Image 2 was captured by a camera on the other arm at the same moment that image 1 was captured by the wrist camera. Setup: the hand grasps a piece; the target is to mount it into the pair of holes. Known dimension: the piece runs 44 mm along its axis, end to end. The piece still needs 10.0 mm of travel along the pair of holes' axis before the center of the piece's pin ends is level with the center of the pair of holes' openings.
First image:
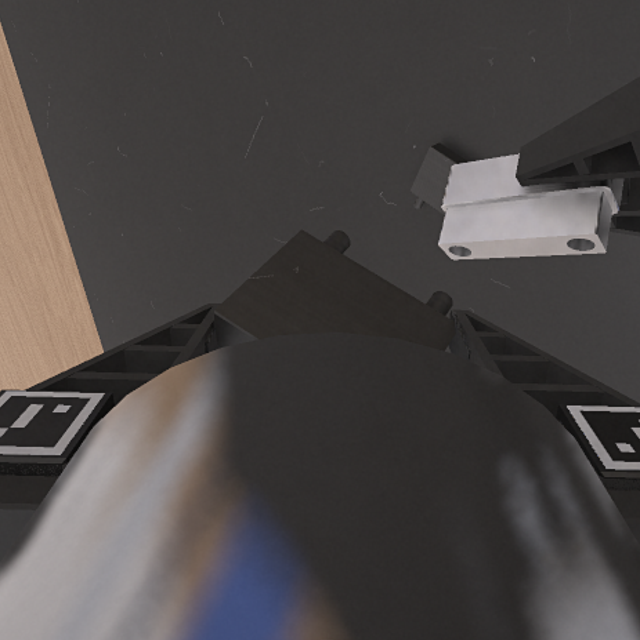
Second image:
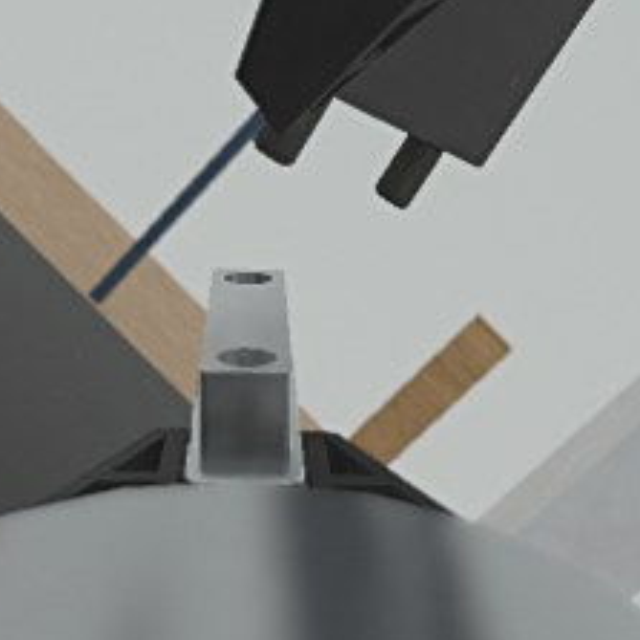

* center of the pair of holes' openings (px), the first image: [516, 248]
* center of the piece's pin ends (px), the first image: [391, 268]
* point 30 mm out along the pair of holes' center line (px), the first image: [493, 362]
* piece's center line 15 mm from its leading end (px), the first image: [363, 302]
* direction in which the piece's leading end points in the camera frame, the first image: [0.51, -0.61, 0.61]
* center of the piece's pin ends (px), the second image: [334, 180]
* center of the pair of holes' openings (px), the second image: [247, 313]
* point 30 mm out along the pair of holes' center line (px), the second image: [252, 30]
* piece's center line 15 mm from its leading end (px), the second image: [399, 77]
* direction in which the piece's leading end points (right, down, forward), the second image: [-0.51, 0.78, 0.36]
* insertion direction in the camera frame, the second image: [-0.01, 0.92, 0.40]
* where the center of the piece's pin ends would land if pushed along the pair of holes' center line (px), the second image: [331, 256]
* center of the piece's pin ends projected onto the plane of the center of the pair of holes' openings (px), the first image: [401, 233]
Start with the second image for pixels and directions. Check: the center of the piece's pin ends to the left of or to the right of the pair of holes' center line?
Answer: right
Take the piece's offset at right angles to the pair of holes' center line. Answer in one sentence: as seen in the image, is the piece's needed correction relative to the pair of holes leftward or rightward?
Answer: Its needed correction is leftward.
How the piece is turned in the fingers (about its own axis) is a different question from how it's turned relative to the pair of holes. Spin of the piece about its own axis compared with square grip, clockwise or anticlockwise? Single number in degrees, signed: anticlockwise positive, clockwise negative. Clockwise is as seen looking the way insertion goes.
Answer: -13
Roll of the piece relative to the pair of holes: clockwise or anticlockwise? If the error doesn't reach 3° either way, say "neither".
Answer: clockwise
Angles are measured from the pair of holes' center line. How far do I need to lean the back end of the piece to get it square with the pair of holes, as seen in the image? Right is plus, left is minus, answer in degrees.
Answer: -30°
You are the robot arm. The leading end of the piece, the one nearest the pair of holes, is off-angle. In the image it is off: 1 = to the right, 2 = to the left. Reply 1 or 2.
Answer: 2
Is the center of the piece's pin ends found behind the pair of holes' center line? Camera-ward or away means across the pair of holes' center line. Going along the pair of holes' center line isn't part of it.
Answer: yes
